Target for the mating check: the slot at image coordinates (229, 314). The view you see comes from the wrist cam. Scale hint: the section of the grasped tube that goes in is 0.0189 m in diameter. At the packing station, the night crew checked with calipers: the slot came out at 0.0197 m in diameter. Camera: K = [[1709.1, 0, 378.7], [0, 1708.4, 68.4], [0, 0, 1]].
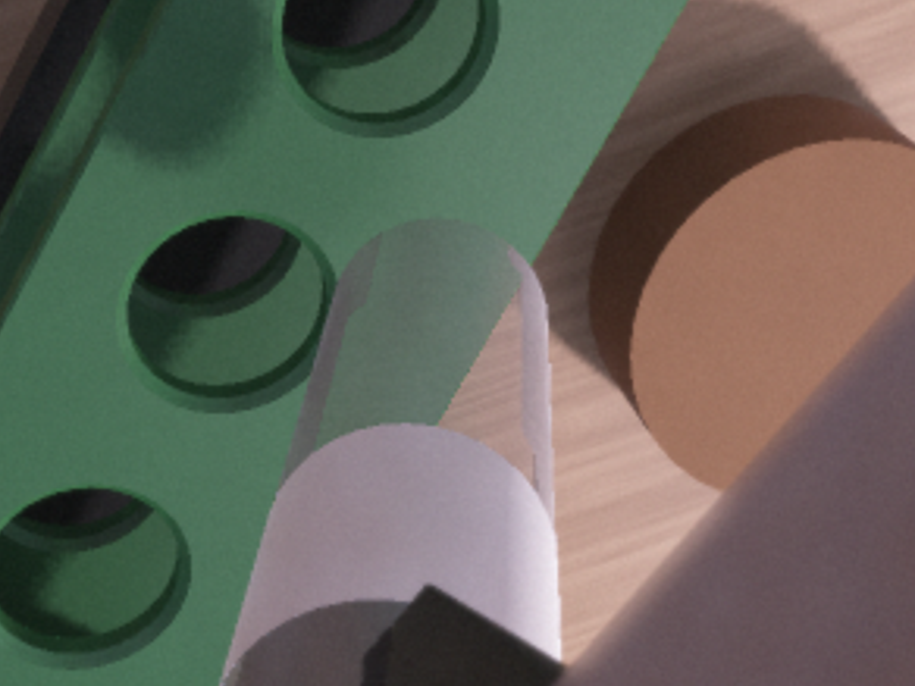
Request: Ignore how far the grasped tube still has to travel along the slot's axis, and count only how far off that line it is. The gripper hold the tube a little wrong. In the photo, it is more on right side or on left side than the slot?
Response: Right side
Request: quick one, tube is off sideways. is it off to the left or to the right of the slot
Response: to the right
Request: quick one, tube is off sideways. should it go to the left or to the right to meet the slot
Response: to the left
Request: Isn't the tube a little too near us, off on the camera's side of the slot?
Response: Yes
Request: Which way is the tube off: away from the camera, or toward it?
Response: toward
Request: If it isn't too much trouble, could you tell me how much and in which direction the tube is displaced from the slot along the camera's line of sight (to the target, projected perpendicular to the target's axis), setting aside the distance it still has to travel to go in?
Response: 1.1 mm toward the camera
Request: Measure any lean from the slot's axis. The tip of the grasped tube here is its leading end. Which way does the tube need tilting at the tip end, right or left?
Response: Left
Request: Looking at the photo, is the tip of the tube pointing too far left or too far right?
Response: It's pointing too far right.
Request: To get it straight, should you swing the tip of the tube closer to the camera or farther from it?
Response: closer
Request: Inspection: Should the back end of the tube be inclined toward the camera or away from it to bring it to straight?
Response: The back end should be inclined 11° away from the camera.
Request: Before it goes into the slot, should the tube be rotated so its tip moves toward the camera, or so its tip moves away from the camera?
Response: It should be rotated so its tip moves toward the camera.
